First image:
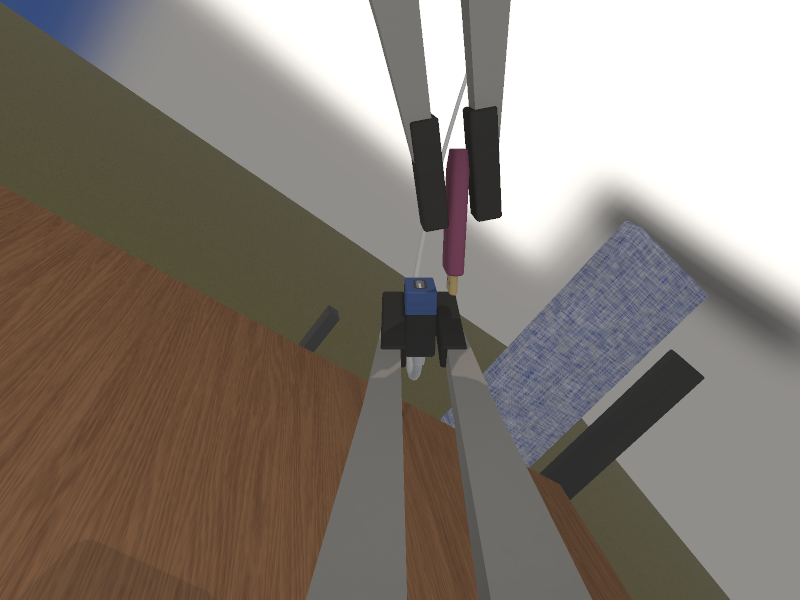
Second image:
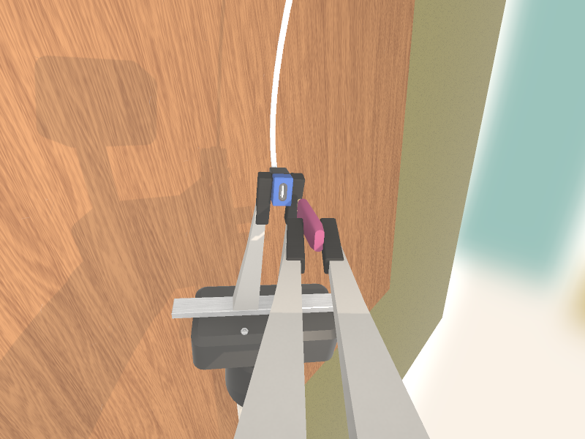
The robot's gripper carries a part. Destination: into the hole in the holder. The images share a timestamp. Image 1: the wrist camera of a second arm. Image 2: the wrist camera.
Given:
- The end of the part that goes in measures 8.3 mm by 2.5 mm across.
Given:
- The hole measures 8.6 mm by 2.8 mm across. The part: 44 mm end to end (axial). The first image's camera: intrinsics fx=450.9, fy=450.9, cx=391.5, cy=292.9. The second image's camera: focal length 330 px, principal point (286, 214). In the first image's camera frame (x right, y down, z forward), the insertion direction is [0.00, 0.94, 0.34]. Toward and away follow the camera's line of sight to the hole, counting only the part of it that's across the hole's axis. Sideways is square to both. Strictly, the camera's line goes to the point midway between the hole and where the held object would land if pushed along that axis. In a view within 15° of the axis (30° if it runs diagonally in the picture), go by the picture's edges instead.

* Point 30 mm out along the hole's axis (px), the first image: (422, 194)
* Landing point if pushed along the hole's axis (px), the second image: (299, 205)

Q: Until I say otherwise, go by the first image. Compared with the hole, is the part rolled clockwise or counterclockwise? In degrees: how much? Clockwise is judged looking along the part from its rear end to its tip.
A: Counterclockwise, 2.2 deg
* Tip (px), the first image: (451, 291)
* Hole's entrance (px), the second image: (282, 192)
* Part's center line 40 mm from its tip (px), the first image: (457, 162)

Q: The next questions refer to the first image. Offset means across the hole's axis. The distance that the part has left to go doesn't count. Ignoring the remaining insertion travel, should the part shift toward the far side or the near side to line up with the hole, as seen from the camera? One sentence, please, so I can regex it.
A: It should shift toward the far side.

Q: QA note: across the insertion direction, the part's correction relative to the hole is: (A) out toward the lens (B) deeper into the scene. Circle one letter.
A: B
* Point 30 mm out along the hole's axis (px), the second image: (292, 212)
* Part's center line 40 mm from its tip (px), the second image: (317, 237)
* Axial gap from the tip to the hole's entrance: 0 mm
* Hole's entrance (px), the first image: (420, 284)
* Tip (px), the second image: (299, 205)
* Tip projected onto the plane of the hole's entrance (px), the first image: (451, 291)
